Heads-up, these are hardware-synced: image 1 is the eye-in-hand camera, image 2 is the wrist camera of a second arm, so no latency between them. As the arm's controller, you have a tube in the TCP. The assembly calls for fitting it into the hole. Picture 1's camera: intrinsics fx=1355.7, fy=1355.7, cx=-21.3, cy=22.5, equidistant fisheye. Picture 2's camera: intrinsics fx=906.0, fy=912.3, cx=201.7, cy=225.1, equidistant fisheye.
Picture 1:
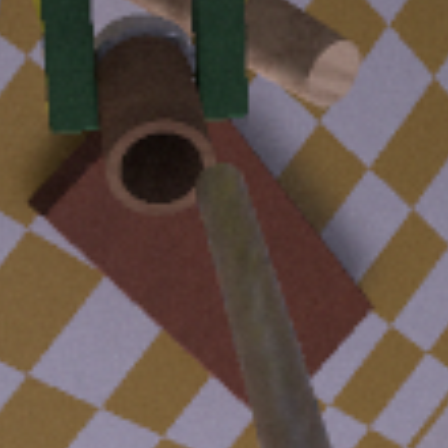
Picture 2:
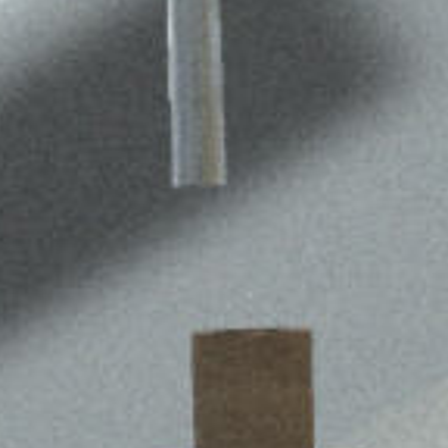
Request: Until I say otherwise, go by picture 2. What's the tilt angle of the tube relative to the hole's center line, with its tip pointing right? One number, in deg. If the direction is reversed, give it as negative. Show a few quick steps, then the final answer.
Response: Tip at [199, 185]
20 mm back along its center line: [194, 42]
If it were straight, that would be at [195, 45]
The difference has a component of 0.4 px left
At about 7.09 px/mm, that's 0.4 / 7.09 = 0.1 mm
Its back end leans asin(0.1 / 20) = 0° that way
=> 0

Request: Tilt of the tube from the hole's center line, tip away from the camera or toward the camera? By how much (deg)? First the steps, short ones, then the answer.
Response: Tip at [199, 185]
20 mm back along its center line: [194, 42]
If it were straight, that would be at [195, 45]
The difference has a component of 2.9 px toward the camera
At about 1.91 px/mm, that's 2.9 / 1.91 = 1.5 mm
Its back end leans asin(1.5 / 20) = 4° that way, so its tip points away from the camera
=> away, 4 deg

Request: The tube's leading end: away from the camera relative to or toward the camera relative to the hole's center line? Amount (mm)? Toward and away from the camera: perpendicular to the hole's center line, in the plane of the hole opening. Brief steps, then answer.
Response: Picture 2: tip at [199, 185], hole at [251, 330]
Picture 1: tip at [219, 185], hole at [161, 168]
Let g be the gap along the axis, d the offset away from picture 2's camera, and s the offset to the right in picture 2
s ≈ -6.8 mm
In picture 2 it looks 20.1 mm out along the axis: 1.0 g + 0.04 d = 20.1
In picture 1 it looks 4.1 mm out along the axis: 0.53 g + 0.84 d - 0.1 s = 4.1
Solving: g = 20.5 mm, d = -8.8 mm
=> toward, 8.8 mm
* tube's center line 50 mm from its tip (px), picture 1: [279, 390]
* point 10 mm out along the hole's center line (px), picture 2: [249, 262]
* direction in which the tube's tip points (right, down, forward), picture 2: [0.03, 1.00, 0.00]
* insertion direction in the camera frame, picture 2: [0.03, 1.00, -0.07]
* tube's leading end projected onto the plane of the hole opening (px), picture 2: [203, 334]
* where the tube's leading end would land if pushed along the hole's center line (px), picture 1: [201, 117]
